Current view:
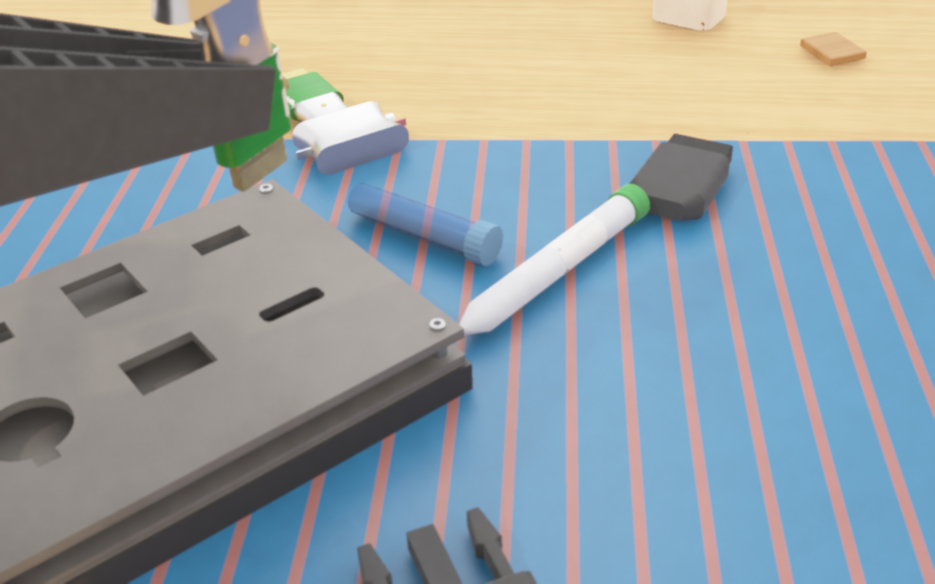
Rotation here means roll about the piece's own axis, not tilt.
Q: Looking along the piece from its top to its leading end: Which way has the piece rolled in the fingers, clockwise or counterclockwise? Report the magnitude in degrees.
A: Counterclockwise, 16°
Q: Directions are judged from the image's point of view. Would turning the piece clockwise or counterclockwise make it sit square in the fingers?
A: Clockwise
